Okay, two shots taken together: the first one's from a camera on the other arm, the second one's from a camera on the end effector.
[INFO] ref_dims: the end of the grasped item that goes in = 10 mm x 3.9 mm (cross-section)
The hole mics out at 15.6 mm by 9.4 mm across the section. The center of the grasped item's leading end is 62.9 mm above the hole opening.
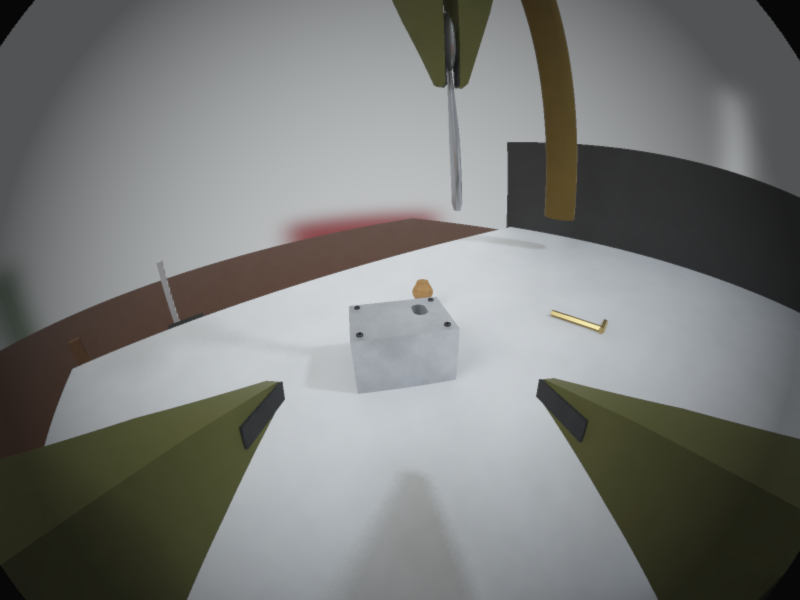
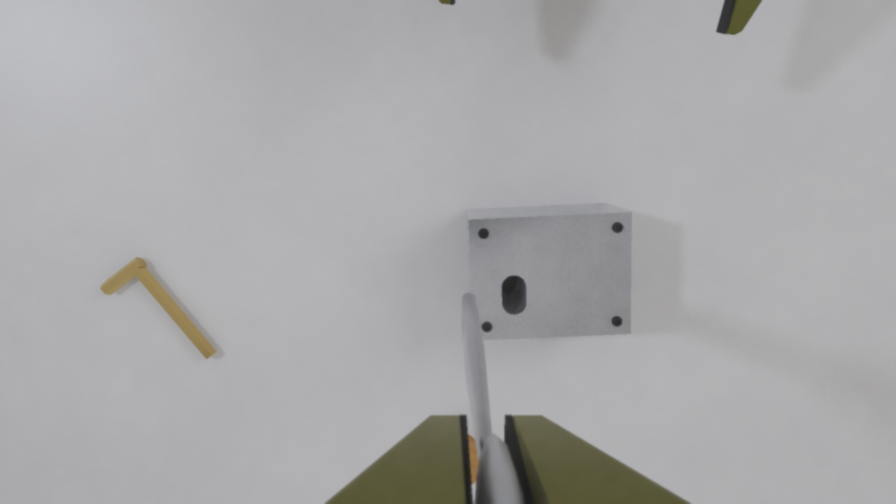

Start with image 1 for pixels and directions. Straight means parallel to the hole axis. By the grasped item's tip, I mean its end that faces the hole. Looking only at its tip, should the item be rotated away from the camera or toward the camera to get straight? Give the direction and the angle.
Away from the camera, 2°

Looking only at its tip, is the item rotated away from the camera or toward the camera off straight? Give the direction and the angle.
Toward the camera, 2°

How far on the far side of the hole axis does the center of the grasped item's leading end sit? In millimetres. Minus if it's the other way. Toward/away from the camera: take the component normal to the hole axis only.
-7.9

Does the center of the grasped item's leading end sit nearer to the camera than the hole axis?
Yes

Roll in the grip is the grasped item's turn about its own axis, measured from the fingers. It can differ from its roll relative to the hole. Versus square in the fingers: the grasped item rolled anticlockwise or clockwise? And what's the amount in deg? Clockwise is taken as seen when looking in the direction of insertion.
0°

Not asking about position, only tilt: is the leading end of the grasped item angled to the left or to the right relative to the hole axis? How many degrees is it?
Right, 1°
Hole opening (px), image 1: (419, 309)
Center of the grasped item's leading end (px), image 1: (457, 210)
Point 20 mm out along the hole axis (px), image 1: (418, 279)
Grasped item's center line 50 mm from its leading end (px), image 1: (453, 120)
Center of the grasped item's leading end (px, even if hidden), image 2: (467, 306)
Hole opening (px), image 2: (514, 295)
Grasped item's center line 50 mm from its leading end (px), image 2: (477, 386)
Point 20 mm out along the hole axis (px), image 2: (520, 309)
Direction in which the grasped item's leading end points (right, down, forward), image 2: [0.00, -0.21, 0.98]
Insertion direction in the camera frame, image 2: [0.00, -0.18, 0.98]
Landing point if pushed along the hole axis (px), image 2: (462, 261)
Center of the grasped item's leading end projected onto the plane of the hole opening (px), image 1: (454, 315)

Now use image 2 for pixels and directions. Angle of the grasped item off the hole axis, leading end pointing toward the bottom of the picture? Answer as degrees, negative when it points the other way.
-2
